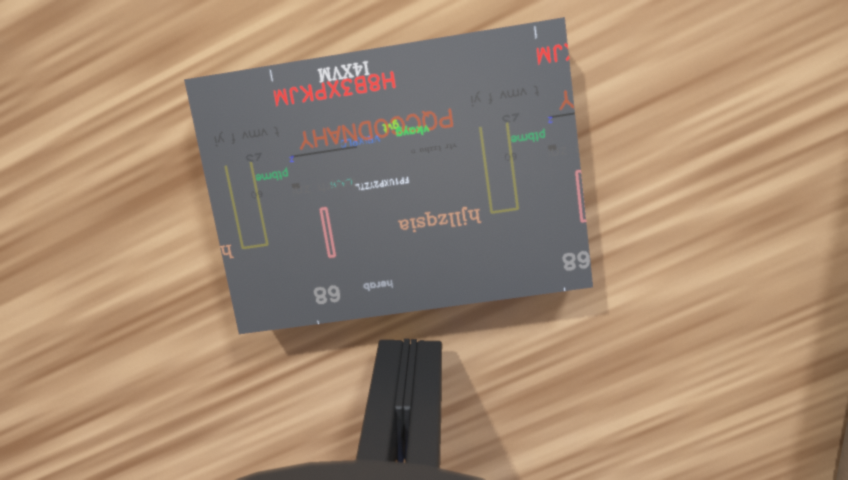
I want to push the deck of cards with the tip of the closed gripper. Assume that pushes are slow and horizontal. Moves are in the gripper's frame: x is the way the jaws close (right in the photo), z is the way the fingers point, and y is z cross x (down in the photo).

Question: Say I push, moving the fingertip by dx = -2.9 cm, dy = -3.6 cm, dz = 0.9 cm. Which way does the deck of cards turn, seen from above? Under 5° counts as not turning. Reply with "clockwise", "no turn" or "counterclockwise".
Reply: clockwise

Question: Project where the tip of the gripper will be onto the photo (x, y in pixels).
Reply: [298, 228]

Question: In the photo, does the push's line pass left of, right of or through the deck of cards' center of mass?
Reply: Left of it
